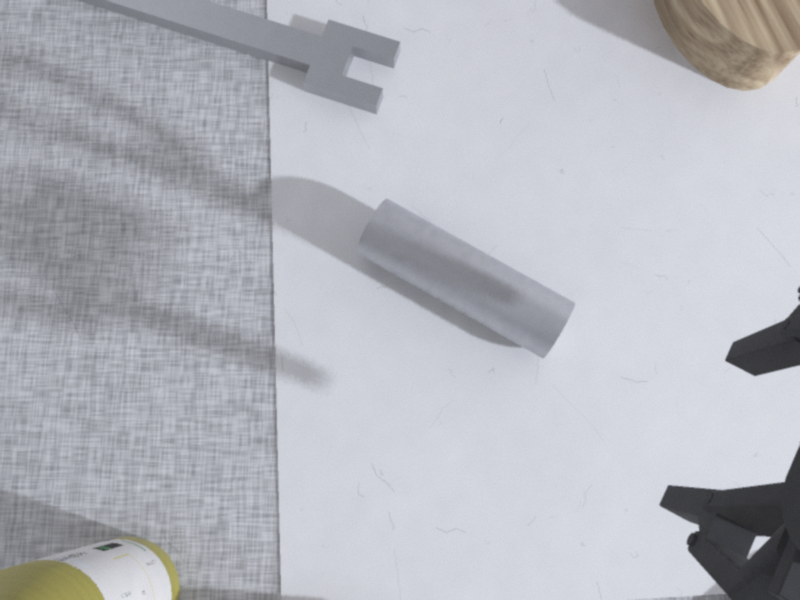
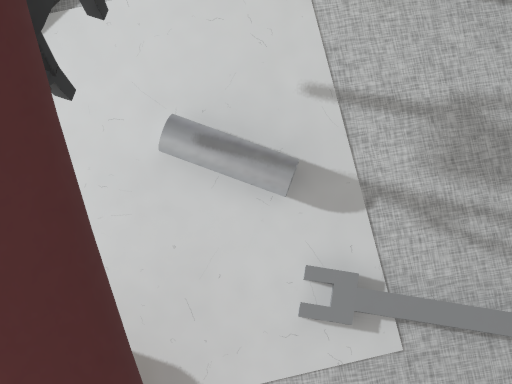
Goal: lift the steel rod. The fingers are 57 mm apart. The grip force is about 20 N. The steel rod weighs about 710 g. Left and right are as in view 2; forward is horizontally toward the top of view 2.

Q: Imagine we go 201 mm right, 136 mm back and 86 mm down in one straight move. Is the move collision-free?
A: No
